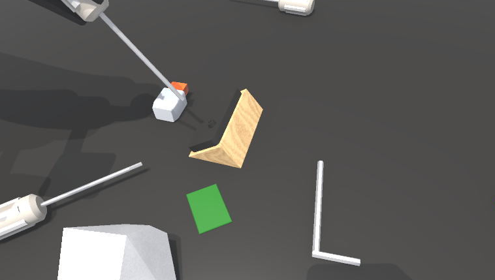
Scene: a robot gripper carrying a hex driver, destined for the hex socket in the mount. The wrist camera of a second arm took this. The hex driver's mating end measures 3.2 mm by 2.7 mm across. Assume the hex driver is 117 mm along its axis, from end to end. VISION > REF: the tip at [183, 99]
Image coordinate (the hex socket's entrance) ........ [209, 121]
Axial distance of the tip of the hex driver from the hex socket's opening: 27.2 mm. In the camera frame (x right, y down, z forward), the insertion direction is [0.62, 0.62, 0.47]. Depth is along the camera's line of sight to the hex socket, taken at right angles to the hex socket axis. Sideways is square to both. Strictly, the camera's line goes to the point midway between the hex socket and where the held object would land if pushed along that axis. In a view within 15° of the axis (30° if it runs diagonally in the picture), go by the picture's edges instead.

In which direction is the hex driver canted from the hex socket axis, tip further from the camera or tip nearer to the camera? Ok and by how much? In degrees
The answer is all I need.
Further, 0.2°

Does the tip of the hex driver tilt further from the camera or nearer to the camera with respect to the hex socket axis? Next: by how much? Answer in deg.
Further, 0.2°

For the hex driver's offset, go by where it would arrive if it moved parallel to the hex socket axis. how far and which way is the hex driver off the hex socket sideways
3 mm left

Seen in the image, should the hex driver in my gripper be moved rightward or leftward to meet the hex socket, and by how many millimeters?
Rightward, 3 mm

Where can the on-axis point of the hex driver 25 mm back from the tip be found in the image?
[159, 74]

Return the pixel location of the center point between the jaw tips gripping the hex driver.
[95, 8]

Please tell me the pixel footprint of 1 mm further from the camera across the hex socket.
0.5

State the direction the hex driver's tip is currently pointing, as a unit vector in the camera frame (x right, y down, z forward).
[0.62, 0.63, 0.48]

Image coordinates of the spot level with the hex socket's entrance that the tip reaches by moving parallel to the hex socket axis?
[207, 124]
